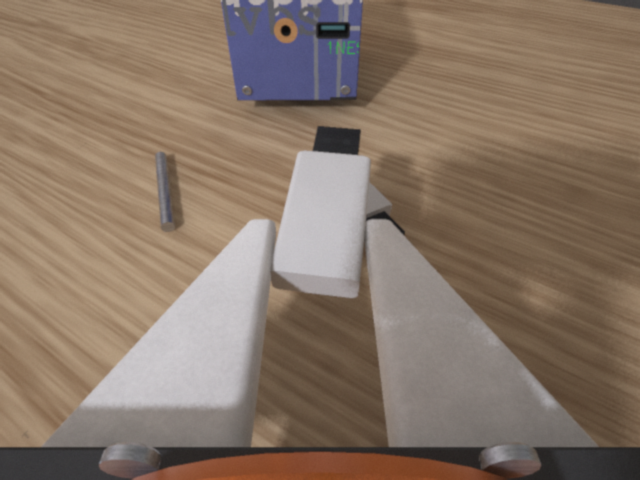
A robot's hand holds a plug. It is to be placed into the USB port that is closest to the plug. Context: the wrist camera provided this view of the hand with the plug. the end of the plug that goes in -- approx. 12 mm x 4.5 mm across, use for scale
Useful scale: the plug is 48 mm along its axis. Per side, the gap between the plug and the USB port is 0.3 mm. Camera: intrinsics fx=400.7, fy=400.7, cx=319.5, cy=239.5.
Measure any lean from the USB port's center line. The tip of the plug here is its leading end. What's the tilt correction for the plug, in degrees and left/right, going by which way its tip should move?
9° left

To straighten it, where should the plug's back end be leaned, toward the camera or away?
It should be leaned toward the camera.

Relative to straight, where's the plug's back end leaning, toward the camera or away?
It's leaning away from the camera.

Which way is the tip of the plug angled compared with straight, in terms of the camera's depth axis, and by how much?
Toward the camera, 9°
